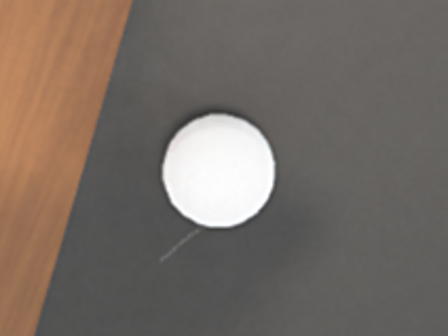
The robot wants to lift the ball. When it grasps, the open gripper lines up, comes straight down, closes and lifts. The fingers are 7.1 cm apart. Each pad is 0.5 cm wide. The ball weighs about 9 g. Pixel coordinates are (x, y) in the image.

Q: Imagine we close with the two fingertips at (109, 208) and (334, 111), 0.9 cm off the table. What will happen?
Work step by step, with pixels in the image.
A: Way in: clear.
The fingers overlap it by 2.2 cm from their tips.
Width at the pads: 3.0 cm
Once gripped, the pads press on it head-on.
Weight: about 9 g
Center of mass: (218, 171), 0.1 cm horizontally from the middle of where it's gripped
The pads can hold that.
Answer: It's held firmly, and lifts cleanly.
